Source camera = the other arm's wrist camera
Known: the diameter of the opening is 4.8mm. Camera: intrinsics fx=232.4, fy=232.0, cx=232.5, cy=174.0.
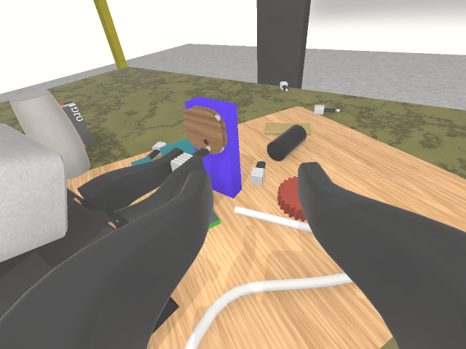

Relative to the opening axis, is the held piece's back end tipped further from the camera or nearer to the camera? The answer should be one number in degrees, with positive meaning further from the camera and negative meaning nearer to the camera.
-1

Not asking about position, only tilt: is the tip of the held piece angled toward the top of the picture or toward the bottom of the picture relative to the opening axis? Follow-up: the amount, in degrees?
down, 2°

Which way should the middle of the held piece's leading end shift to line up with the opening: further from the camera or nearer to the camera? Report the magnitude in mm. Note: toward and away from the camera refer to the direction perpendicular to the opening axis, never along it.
further, 1 mm

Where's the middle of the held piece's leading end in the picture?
(209, 148)

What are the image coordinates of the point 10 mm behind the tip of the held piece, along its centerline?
(201, 153)

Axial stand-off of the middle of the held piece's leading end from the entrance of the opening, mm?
2 mm

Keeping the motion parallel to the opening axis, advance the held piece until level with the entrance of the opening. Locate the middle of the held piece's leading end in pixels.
(210, 147)
